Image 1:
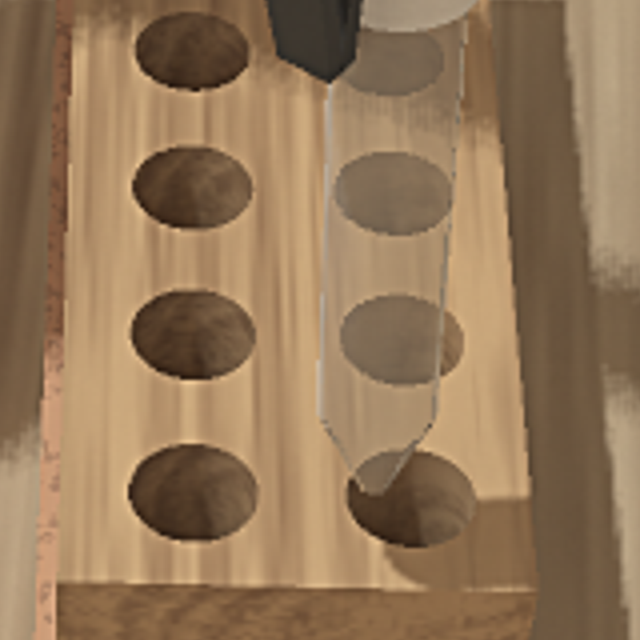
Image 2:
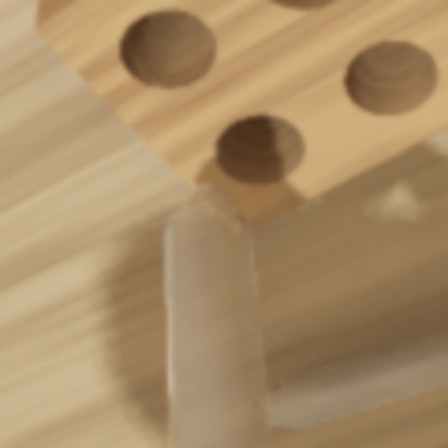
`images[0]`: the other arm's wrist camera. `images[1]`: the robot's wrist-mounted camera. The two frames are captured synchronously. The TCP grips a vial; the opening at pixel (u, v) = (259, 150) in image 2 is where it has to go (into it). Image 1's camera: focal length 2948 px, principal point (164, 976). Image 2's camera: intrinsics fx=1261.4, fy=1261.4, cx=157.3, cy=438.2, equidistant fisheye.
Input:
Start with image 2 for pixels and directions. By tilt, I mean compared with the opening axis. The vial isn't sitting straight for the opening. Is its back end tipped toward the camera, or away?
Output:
Toward
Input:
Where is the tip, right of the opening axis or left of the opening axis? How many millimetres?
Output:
left, 8 mm
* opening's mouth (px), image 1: (410, 497)
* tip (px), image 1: (373, 484)
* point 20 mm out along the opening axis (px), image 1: (431, 361)
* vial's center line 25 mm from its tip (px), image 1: (383, 293)
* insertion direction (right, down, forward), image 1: [-0.03, 0.54, 0.84]
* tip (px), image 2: (205, 191)
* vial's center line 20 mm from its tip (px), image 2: (211, 282)
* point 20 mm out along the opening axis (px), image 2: (268, 242)
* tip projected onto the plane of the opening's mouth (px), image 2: (203, 150)
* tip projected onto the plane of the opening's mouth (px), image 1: (364, 545)
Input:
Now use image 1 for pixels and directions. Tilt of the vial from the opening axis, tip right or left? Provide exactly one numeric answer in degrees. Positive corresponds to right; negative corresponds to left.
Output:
3
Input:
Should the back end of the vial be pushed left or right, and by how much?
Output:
Right, 3°
